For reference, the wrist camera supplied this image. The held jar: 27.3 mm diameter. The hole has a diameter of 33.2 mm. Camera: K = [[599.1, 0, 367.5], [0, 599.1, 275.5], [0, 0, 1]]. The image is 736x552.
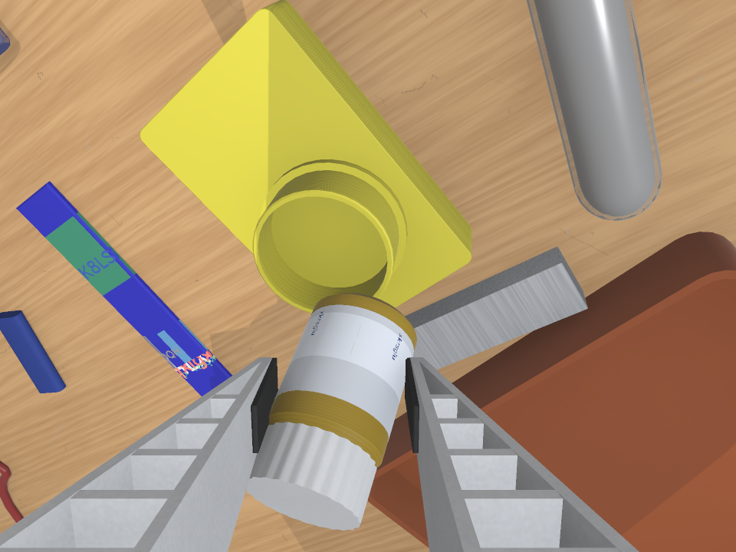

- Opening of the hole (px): [321, 257]
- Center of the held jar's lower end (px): [366, 321]
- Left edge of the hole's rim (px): [258, 236]
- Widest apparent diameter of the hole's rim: 132 px
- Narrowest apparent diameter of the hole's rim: 111 px
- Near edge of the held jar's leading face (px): [376, 297]
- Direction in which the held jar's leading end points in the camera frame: [0.29, -0.76, 0.59]
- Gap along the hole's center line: 4.4 mm
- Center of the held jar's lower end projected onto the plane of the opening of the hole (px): [369, 311]
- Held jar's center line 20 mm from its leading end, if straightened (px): [353, 372]
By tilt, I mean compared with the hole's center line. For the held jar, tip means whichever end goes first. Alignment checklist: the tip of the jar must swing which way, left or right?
left
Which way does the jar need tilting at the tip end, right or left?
Left
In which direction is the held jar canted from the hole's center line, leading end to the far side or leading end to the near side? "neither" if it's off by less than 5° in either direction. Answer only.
Near side
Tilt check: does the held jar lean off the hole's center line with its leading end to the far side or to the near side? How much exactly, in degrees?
22° to the near side
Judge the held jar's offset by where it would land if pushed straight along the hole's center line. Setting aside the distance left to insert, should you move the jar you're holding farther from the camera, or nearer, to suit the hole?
Nearer
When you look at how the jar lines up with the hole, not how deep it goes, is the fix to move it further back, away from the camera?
No
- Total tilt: 22°
